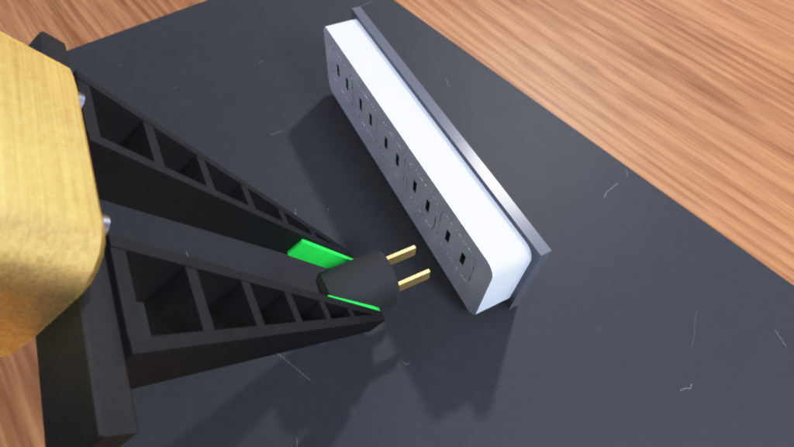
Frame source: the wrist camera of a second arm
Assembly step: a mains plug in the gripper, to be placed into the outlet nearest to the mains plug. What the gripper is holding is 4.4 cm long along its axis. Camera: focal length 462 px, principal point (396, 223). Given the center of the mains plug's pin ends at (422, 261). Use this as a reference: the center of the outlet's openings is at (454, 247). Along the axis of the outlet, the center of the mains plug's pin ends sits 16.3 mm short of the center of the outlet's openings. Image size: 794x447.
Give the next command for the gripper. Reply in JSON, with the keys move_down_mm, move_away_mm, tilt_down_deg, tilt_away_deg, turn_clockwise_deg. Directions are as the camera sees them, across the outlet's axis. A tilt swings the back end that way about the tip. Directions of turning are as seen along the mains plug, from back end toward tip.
{"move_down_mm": 0.0, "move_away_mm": -0.1, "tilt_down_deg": 0, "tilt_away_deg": 0, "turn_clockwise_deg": 0}
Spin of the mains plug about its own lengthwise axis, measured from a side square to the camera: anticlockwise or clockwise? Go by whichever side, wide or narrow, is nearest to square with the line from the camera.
Anticlockwise
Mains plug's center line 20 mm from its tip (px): (379, 279)
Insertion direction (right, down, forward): [0.89, -0.36, 0.28]
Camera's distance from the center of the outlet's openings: 20.4 cm
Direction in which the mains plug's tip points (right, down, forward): [0.89, -0.35, 0.28]
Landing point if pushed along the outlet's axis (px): (454, 247)
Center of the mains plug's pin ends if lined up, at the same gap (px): (422, 261)
